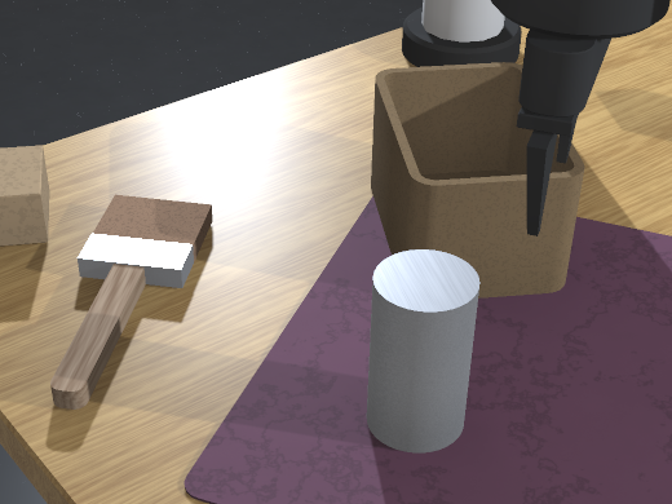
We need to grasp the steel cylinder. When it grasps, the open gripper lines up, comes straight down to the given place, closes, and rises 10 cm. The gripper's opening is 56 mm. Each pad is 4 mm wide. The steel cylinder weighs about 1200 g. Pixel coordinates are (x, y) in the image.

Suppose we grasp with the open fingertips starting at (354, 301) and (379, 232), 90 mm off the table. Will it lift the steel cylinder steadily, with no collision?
No
